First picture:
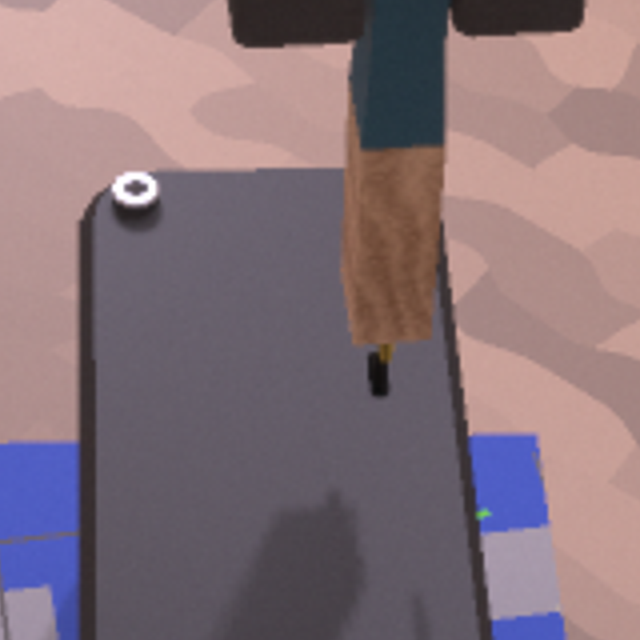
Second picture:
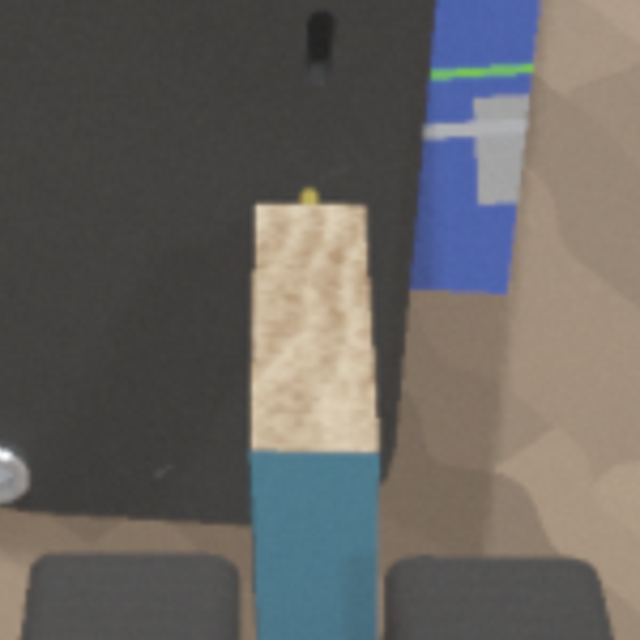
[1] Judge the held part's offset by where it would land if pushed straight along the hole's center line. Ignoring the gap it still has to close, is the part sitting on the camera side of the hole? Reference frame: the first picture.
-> Yes
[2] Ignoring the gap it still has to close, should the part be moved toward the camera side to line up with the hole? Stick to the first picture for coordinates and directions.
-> No
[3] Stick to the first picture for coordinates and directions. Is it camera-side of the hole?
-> Yes.
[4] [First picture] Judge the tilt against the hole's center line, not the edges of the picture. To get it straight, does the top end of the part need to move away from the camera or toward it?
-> Away
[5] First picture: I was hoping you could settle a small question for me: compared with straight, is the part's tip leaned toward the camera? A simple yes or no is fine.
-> No
